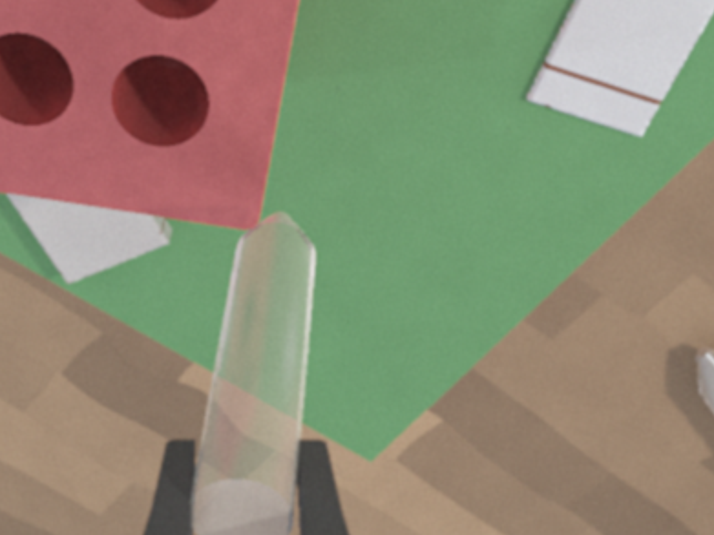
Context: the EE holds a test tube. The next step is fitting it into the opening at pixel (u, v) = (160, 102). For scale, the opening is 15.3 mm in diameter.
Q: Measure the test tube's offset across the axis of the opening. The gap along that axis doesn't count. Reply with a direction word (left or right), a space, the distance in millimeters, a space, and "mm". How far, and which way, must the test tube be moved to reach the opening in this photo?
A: left 21.0 mm

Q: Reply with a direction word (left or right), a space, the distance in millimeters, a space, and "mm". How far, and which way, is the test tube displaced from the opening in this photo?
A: right 21.0 mm

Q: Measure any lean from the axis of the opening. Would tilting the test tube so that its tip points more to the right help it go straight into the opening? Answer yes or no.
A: no

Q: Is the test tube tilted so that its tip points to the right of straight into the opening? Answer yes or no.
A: yes

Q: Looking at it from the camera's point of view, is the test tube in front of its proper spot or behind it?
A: behind

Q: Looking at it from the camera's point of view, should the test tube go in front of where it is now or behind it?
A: front
